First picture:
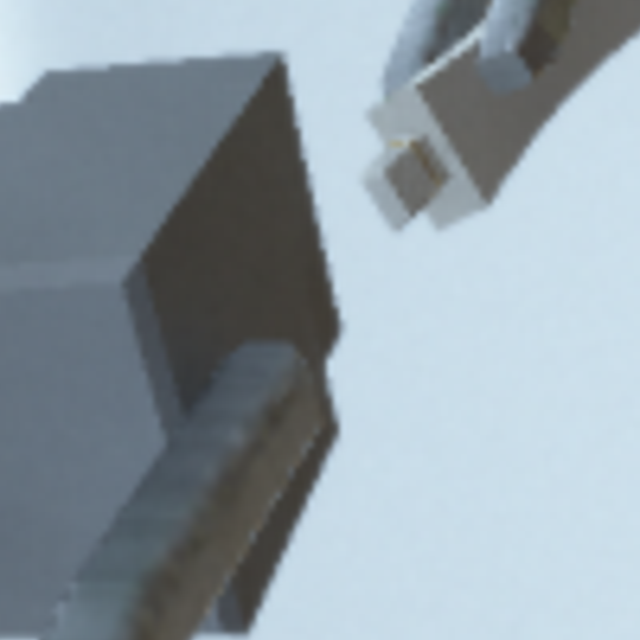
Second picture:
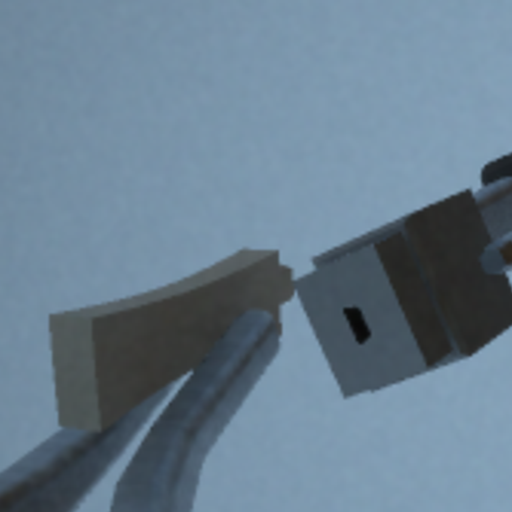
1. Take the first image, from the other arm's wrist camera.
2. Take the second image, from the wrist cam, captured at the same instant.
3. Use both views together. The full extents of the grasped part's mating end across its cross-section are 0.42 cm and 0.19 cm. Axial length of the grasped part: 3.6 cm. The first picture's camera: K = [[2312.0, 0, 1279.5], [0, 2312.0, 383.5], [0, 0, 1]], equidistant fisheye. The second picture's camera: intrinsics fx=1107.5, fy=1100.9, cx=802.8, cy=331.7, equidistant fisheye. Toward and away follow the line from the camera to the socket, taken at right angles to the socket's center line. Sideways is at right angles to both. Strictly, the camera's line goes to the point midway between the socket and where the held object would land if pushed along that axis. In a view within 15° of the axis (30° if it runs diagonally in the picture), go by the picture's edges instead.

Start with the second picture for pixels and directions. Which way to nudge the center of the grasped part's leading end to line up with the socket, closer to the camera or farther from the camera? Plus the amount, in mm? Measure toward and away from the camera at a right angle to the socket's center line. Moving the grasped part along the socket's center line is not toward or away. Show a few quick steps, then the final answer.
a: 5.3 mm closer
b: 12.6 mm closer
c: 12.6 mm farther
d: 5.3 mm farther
The second picture: tip at (286, 282), socket at (357, 324)
The first picture: tip at (386, 200), socket at (193, 202)
Let g be the gap along the axis, d the offset away from the second picture's camera, and s the offset downward in the second picture
s ≈ -7.6 mm
In the second picture it looks 4.4 mm out along the axis: 0.6 g + 0.8 d + 0.04 s = 4.4
In the first picture it looks 6.4 mm out along the axis: 0.56 g - 0.54 d + 0.63 s = 6.4
Solving: g = 14.9 mm, d = -5.3 mm
Final answer: d

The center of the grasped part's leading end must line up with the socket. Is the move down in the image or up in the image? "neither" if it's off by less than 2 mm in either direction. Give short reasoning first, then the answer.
Tip at (286, 282), socket at (357, 324)
Gap along the axis ≈ 15.0 mm
Pushed straight in, it lands at (361, 247)
Its miss has a component of 66.3 px up in the image
Scale that way ≈ 8.77 px/mm
Offset = 66.3 / 8.77 = 7.6 mm
Final answer: Down

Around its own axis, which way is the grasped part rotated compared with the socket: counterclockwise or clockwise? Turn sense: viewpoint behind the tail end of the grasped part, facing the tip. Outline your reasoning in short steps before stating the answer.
Across its tip, its midline runs from (285, 263) to (286, 302)
Matched to the socket, that would run from (278, 264) to (293, 301)
So it's rolled about 25° clockwise
Final answer: Clockwise

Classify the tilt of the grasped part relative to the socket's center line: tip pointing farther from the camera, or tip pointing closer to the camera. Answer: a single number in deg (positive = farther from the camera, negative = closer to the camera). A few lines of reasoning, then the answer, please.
If it were straight, the grasped part would be seen about 39° from end-on
It's seen about 29° from end-on
Its tail end leans 39 - 29 = 10° closer to the camera, so its tip points farther from the camera
Final answer: 10

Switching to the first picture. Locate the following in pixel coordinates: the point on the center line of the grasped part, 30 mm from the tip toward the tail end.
(579, 6)

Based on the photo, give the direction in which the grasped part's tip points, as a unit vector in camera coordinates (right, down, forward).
[-0.10, 0.50, -0.86]

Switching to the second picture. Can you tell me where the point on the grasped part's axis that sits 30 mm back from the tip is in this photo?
(120, 352)

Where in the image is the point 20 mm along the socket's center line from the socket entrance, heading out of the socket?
(257, 383)

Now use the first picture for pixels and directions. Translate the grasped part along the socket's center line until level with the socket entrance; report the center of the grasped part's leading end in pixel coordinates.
(314, 335)
